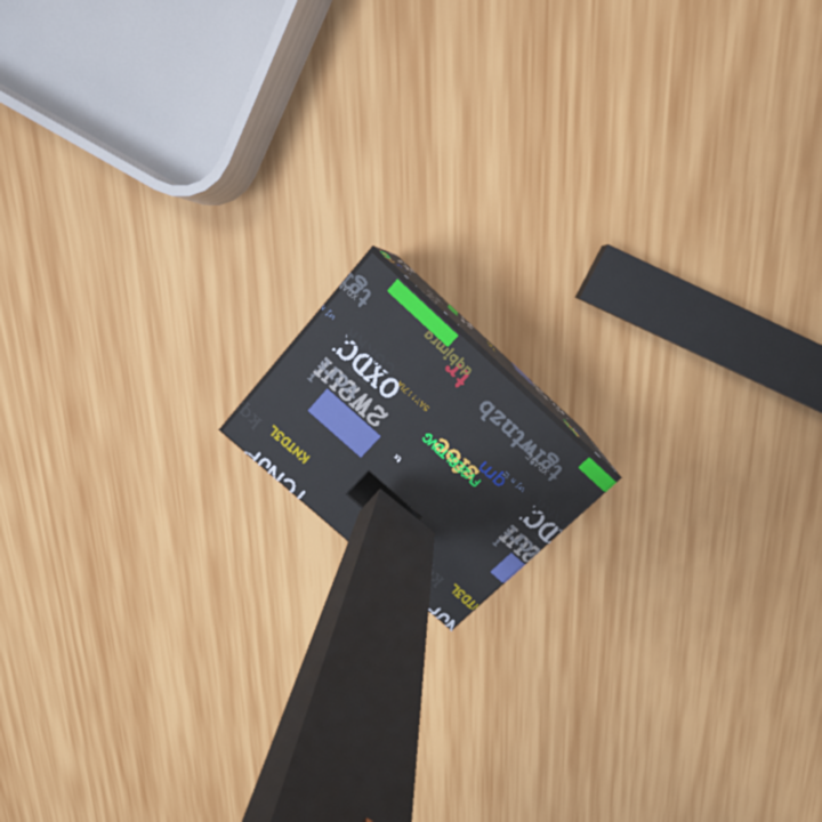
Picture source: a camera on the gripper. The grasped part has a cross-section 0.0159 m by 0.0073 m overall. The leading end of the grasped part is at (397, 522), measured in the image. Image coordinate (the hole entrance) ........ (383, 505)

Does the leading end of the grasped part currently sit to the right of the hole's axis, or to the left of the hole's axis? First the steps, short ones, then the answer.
Tip at (397, 522), hole at (383, 505)
Gap along the axis ≈ 8.6 mm
Pushed straight in, it lands at (401, 506)
Its miss has a component of 17.2 px to the right
Scale that way ≈ 4.2 px/mm
Offset = 17.2 / 4.2 = 4.1 mm
So: Right
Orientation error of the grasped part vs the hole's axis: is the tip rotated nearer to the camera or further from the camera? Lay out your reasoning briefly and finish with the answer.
If it were straight, the grasped part would be seen about 26° from end-on
It's seen about 28° from end-on
Its tail end leans 28 - 26 = 2° further from the camera, so its tip points nearer to the camera
So: Nearer
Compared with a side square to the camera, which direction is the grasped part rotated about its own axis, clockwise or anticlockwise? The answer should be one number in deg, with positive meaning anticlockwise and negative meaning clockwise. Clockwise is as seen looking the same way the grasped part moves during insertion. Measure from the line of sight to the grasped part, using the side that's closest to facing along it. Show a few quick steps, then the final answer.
Across its tip, its midline runs from (369, 500) to (424, 543)
Square to the camera, that would run from (362, 514) to (432, 530)
So it's rolled about 28° clockwise
So: -28
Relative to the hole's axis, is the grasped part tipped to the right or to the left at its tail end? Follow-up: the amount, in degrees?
1° right
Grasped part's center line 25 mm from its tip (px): (382, 587)
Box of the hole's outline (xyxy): [347, 471, 420, 538]
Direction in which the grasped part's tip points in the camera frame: [0.08, -0.27, 0.96]
